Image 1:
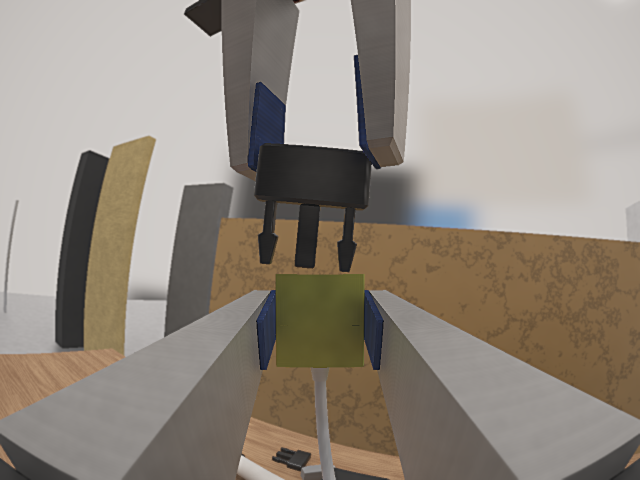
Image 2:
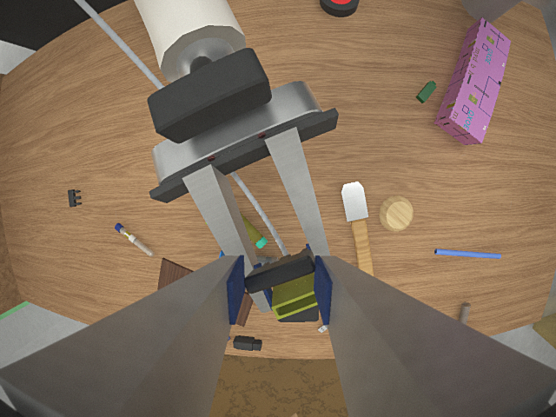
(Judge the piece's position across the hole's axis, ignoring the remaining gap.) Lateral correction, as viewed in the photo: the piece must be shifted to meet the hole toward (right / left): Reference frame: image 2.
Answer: Right
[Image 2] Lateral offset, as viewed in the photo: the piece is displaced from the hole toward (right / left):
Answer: Left
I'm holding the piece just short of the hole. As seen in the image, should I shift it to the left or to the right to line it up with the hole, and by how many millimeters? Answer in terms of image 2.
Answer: To the right, 3.7 mm
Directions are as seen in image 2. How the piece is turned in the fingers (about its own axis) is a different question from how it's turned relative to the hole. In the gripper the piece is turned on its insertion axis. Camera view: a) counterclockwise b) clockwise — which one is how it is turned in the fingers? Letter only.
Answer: a
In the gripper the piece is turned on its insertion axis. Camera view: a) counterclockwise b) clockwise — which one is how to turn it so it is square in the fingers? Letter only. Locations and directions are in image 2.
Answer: b
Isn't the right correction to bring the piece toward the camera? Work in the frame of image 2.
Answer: No
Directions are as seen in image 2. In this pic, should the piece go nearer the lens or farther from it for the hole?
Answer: Farther
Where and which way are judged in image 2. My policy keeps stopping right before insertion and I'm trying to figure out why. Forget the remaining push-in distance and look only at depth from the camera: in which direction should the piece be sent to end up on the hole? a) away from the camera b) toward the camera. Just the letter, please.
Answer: a
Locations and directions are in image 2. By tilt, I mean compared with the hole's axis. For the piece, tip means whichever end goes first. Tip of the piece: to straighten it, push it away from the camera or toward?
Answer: Toward
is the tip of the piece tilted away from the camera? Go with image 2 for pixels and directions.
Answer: yes
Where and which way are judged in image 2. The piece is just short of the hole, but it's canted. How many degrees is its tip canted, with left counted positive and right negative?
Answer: -7°
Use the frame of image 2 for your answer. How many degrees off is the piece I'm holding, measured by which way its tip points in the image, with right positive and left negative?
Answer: 7°
